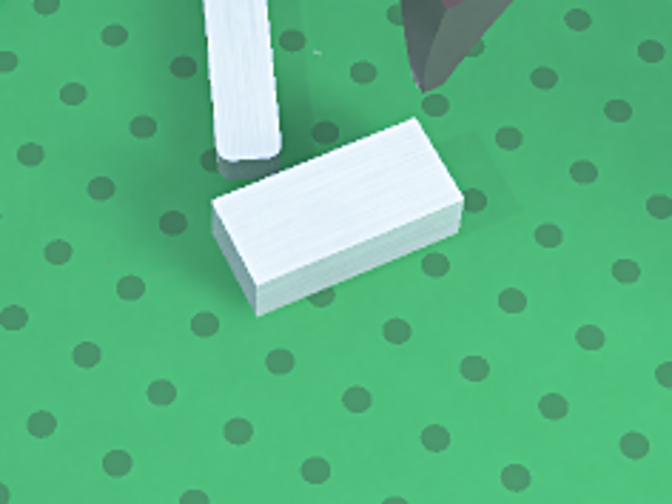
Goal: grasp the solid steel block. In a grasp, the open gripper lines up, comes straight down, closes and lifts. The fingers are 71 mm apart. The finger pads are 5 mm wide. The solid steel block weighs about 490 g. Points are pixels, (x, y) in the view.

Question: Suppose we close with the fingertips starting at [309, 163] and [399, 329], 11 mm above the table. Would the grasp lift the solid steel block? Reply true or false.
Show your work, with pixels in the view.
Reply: Way in: clear.
The fingers overlap it by 11 mm from their tips.
Width at the pads: 35 mm
Once gripped, the pads press on it head-on.
Weight: about 490 g
Center of mass: [336, 216], 1 mm horizontally from the middle of where it's gripped
The pads can hold that.
Answer: true
